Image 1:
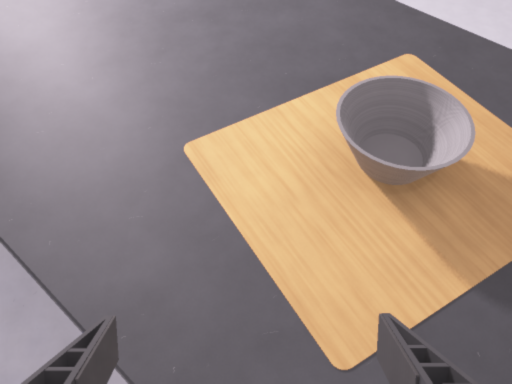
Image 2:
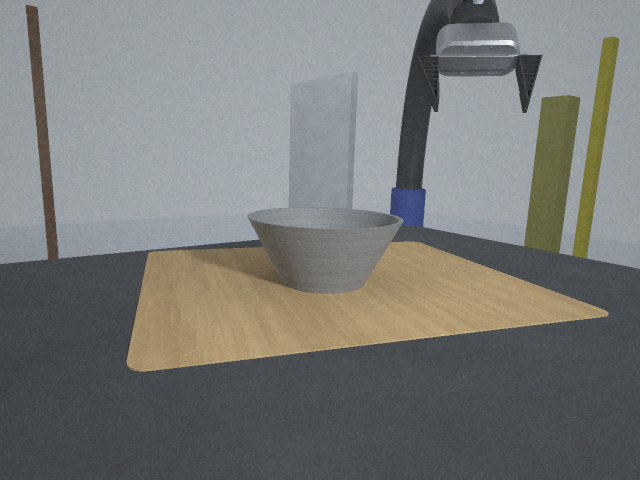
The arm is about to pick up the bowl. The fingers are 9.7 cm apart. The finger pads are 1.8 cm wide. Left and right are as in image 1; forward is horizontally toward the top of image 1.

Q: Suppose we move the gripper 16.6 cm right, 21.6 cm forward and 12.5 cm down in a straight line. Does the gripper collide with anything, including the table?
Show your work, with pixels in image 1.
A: Path of the gripper's tip: (248, 336) to (440, 148)
Height above the table: 16.2 cm to 3.7 cm
After 26.5 cm, a finger hits the bowl at (370, 158).
Answer: Yes.
